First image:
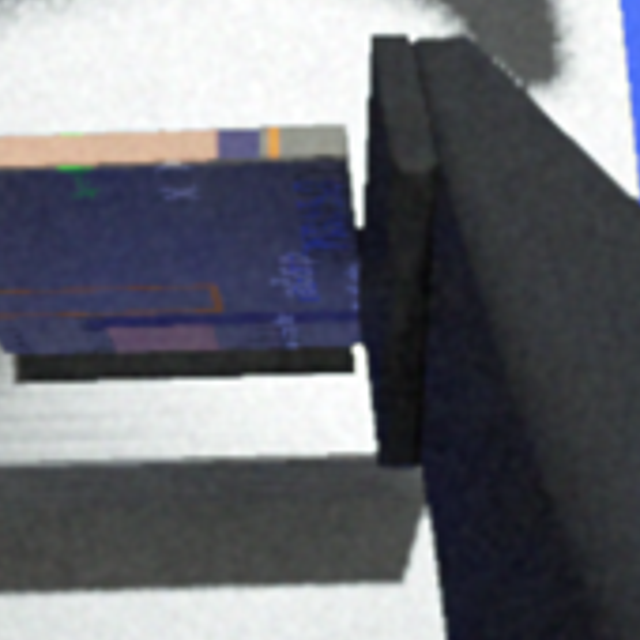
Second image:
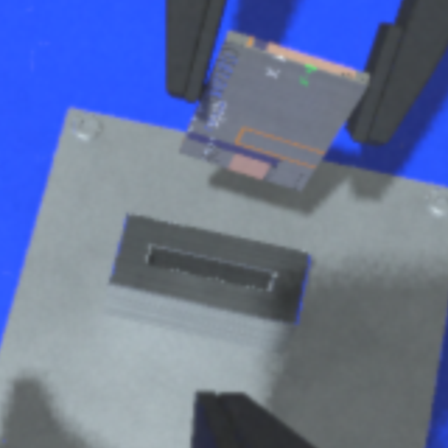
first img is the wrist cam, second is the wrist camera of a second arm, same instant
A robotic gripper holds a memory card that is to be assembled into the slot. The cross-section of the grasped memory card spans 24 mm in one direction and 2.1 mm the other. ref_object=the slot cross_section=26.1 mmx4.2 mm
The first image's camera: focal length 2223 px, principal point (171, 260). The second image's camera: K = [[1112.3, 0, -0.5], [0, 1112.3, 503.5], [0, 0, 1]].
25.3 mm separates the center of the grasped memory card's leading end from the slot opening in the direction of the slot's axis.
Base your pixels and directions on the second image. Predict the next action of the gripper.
Swing the memory card's top 6 degrees left, pivoting on its bottom. Twist it 2 degrees counterclockwise, as seen from its top. Shift the memory card 7.1 mm toward the camera. Then guide it straight in.
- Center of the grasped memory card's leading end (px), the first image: (185, 335)
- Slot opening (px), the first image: (185, 351)
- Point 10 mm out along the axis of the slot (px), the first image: (184, 309)
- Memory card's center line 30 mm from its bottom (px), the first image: (124, 161)
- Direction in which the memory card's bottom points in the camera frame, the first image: [0.11, 0.34, 0.93]
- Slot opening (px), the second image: (210, 267)
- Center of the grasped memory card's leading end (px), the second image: (240, 168)
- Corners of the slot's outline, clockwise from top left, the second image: (151, 245), (274, 272), (271, 290), (146, 262)
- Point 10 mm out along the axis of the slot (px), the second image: (218, 242)
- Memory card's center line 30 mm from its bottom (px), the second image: (294, 64)
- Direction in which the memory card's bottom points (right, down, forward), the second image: [-0.08, 0.27, 0.96]
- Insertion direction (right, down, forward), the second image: [0.02, 0.29, 0.96]
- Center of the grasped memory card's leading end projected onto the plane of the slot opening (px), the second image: (217, 238)
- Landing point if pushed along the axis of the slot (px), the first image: (186, 440)

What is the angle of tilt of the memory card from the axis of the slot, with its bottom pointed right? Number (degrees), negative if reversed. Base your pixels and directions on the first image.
6

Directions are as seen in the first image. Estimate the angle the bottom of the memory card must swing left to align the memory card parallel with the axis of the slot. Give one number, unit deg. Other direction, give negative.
6

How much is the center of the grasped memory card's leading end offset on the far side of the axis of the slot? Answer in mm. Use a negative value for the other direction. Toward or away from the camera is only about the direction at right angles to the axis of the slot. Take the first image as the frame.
-7.1

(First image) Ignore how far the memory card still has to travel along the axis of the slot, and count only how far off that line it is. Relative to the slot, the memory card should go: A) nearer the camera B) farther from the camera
B
